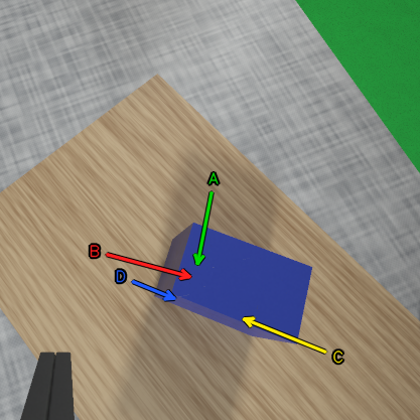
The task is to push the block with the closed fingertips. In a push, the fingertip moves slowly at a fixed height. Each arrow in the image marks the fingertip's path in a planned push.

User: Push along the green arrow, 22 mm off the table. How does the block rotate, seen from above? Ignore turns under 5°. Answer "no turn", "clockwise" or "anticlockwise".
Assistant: anticlockwise
